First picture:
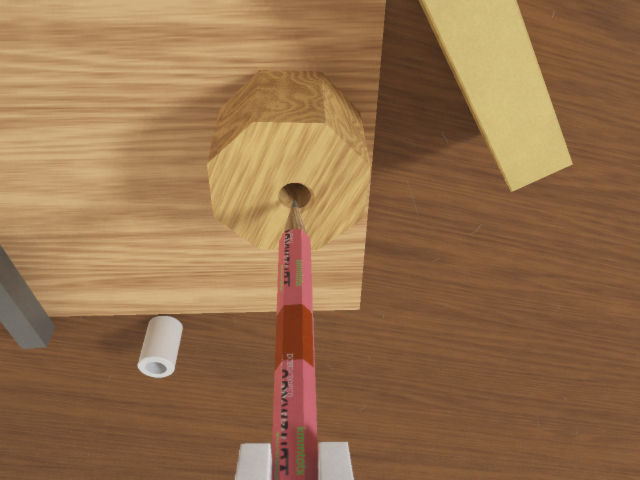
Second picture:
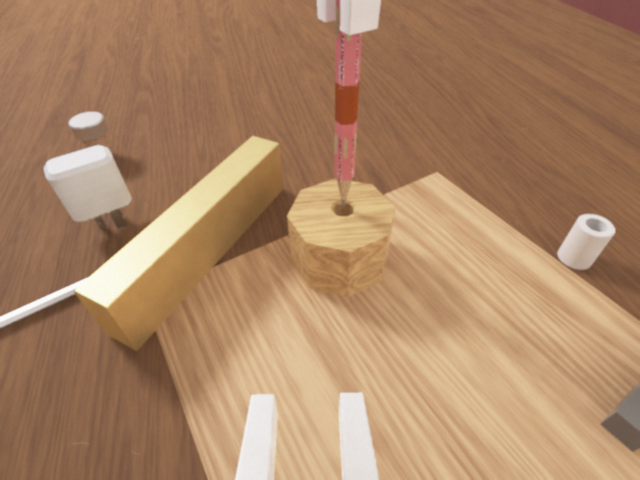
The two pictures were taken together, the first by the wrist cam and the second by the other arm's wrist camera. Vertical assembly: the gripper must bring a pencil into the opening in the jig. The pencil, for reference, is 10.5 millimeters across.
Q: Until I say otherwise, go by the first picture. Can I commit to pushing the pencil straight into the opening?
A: Yes. It's lined up and straight, so push it straight in.
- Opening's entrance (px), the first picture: (294, 198)
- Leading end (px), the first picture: (294, 201)
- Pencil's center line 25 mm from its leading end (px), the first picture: (294, 249)
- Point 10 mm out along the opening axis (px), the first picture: (294, 215)
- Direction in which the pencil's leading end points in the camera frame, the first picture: [-0.02, -0.68, 0.74]
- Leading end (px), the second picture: (343, 205)
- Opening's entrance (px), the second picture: (343, 208)
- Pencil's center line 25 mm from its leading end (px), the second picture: (344, 168)
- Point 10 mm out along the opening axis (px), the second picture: (344, 194)
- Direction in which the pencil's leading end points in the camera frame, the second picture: [0.02, 0.70, 0.72]
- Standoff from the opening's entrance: 2.0 mm
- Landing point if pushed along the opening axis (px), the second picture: (343, 208)
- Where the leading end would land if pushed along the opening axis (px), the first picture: (294, 197)
